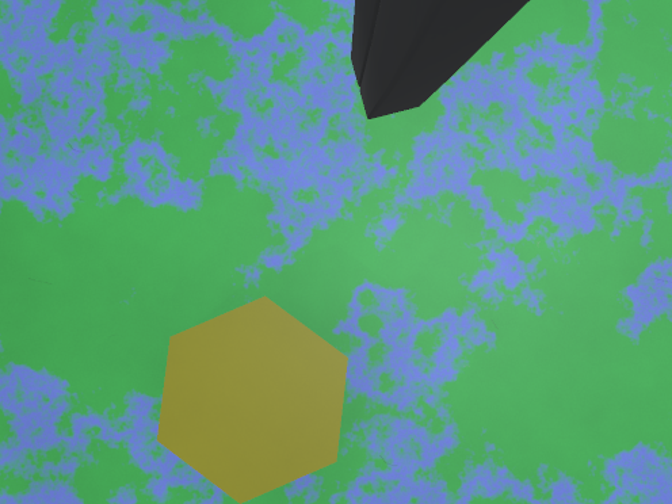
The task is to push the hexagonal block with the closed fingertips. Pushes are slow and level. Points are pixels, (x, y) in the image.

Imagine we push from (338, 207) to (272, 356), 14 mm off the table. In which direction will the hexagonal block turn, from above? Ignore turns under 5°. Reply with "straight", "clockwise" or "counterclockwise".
straight
